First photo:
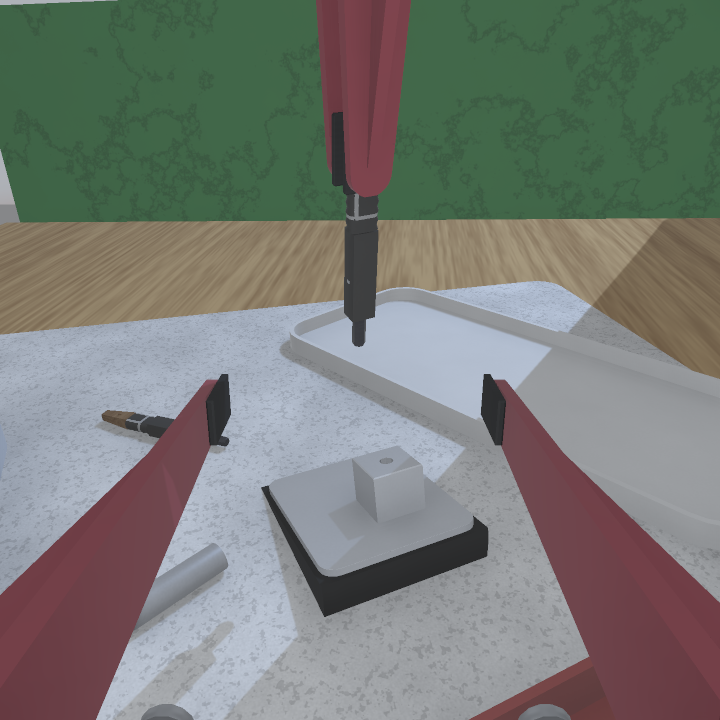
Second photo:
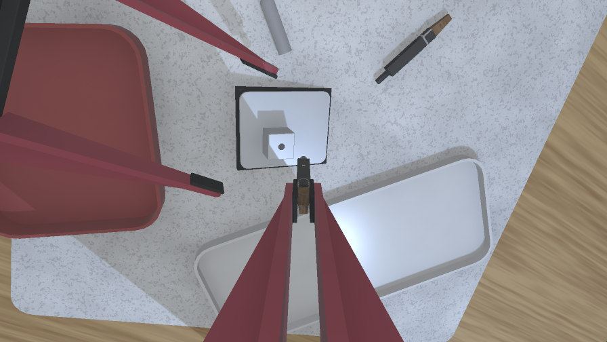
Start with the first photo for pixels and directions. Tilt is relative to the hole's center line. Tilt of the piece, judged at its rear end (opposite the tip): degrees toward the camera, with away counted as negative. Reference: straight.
19°

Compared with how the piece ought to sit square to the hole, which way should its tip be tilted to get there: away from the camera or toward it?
Toward it

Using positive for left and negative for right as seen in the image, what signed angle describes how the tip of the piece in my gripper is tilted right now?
6°

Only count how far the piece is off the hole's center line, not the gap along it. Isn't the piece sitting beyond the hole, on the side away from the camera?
No

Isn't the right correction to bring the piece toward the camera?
No

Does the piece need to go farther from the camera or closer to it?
Farther from the camera, by 2 mm.

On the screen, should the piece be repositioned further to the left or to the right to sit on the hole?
It should be repositioned further to the right.

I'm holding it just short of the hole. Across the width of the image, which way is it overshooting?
To the left.
